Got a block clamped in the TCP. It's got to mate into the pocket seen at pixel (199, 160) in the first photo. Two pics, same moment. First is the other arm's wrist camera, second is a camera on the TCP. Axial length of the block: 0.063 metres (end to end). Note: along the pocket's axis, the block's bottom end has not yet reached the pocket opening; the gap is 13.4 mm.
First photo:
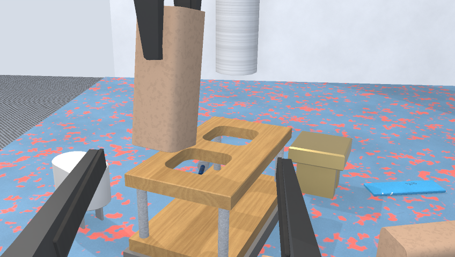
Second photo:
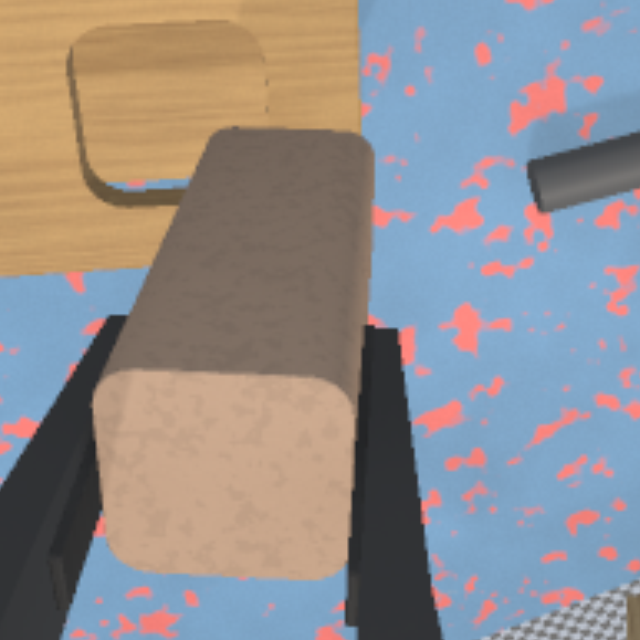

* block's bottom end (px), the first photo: (164, 143)
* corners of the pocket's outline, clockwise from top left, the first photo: (159, 166), (187, 146), (236, 155), (212, 177)
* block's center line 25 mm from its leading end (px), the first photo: (167, 91)
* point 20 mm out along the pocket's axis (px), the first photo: (199, 123)
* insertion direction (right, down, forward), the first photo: [-0.02, 0.94, 0.33]
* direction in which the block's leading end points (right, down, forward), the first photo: [-0.08, 0.98, 0.20]
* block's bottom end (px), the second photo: (290, 206)
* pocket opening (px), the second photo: (171, 117)
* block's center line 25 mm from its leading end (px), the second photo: (270, 289)
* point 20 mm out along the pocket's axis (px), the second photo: (164, 168)
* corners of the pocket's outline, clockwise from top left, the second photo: (59, 27), (262, 17), (273, 198), (87, 210)
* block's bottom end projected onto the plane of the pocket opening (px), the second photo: (286, 171)
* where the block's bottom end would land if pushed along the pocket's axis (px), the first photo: (165, 169)
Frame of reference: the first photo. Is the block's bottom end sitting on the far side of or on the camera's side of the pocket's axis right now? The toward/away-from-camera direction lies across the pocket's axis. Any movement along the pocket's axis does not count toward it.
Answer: camera's side
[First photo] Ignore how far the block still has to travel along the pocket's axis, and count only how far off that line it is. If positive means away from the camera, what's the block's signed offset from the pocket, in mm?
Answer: -9.8 mm
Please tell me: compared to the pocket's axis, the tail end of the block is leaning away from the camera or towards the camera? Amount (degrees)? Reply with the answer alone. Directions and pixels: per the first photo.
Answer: 7° away
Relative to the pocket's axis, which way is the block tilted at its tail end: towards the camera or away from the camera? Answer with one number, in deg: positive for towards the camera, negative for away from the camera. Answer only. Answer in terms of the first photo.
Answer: -7
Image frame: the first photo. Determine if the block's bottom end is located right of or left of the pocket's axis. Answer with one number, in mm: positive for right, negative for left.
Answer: -16.8
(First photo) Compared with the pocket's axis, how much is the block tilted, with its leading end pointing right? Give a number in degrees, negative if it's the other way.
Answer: -4
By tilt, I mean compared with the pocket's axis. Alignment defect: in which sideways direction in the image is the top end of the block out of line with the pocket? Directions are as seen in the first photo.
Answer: Right
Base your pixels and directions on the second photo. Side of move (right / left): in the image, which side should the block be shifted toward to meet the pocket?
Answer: Left
